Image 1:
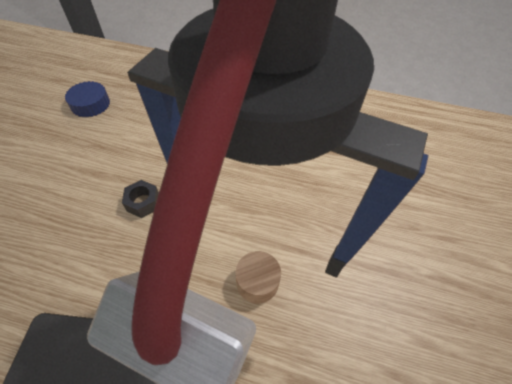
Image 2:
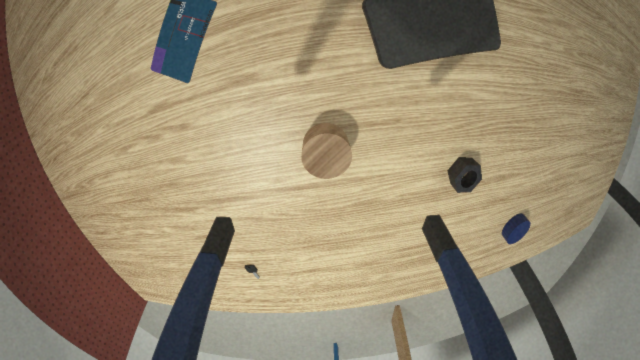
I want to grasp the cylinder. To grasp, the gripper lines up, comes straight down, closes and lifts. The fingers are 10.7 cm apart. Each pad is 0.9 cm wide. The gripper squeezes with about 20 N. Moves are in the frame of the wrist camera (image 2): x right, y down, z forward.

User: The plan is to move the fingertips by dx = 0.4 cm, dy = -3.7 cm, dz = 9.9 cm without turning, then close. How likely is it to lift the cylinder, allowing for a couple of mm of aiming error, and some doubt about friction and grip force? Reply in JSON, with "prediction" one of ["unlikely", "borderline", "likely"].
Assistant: {"prediction": "likely"}

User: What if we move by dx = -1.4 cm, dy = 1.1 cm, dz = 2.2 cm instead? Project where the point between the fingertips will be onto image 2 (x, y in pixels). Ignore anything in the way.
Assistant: (306, 236)

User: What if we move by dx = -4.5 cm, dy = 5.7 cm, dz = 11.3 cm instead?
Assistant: (282, 256)
